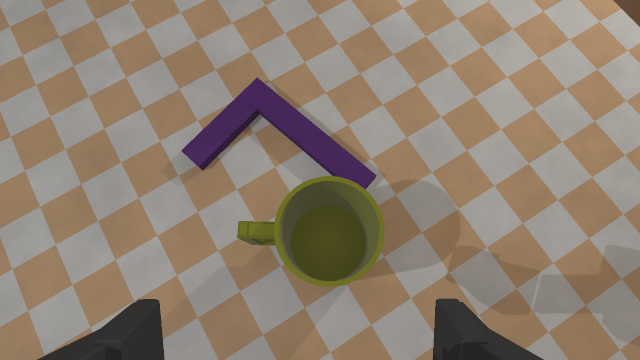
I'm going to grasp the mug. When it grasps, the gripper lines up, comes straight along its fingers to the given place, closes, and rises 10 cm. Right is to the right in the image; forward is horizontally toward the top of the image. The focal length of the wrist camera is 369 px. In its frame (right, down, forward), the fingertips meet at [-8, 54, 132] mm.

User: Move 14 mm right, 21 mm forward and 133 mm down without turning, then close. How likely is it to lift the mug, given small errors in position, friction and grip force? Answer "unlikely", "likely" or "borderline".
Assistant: borderline

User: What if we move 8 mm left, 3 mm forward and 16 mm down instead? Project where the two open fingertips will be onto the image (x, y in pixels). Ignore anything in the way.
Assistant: [162, 319] and [402, 318]
